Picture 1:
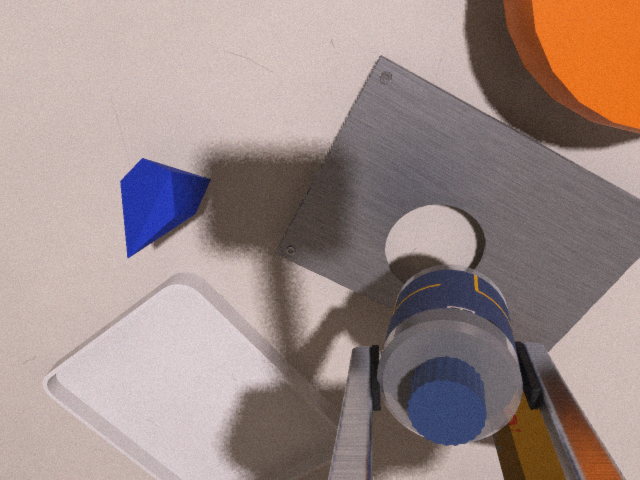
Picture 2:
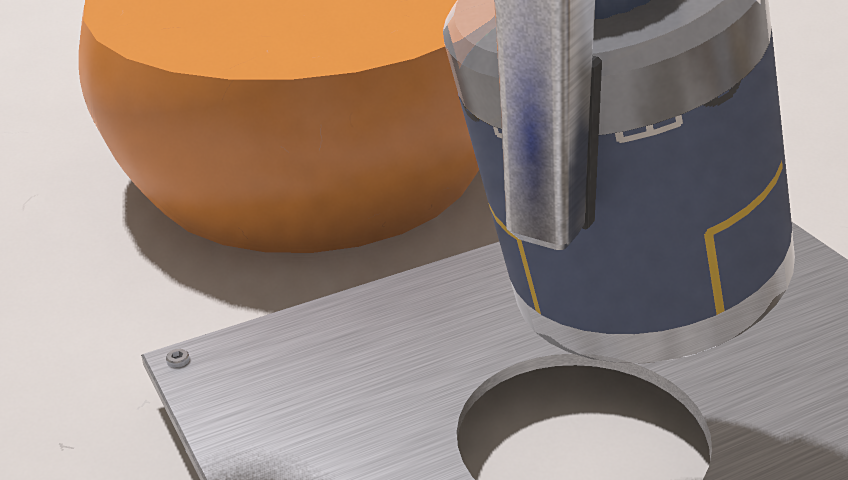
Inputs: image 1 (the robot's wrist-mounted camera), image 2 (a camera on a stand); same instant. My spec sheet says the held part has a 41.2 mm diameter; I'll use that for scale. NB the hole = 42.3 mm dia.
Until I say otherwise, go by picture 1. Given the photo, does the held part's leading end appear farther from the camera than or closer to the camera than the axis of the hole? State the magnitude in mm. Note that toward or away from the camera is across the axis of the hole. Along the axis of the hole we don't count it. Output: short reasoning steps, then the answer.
Picture 1: leading end at [449, 313], hole at [435, 250]
Picture 2: leading end at [652, 277], hole at [582, 433]
Let g be the gap along the axis, d the offset away from picture 1's camera, and s the offset to the right in picture 1
s ≈ 0.1 mm
In picture 1 it looks 24.6 mm out along the axis: 0.49 g + 0.87 d = 24.6
In picture 2 it looks 23.8 mm out along the axis: 0.74 g - 0.13 d + 0.66 s = 23.8
Solving: g = 33.7 mm, d = 9.3 mm
So: Farther, 9.3 mm
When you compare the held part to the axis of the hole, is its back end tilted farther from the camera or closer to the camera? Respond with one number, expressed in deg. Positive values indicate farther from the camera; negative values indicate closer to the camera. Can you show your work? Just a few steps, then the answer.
Leading end at [449, 313]
50 mm back along its center line: [447, 390]
If it were straight, that would be at [473, 416]
The difference has a component of 25.7 px closer to the camera
At about 2.58 px/mm, that's 25.7 / 2.58 = 10.0 mm
Its back end leans asin(10.0 / 50) = 12° that way, so its leading end points farther from the camera
So: -12
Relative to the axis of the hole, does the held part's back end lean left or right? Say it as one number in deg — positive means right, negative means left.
-6
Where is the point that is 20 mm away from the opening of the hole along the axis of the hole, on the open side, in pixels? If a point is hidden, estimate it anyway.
[440, 274]
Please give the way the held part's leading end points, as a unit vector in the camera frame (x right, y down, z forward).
[0.24, -0.31, 0.92]
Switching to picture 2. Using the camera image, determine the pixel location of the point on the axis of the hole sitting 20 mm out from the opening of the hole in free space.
[588, 339]
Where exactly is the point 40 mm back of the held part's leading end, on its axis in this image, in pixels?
[607, 43]
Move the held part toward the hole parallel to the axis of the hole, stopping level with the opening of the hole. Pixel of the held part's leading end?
[637, 444]
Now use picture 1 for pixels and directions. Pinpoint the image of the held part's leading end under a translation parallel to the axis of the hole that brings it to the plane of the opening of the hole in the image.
[439, 267]
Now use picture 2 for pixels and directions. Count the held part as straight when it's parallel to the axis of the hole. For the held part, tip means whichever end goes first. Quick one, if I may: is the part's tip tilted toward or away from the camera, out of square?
Away
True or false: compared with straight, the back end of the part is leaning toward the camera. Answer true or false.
true
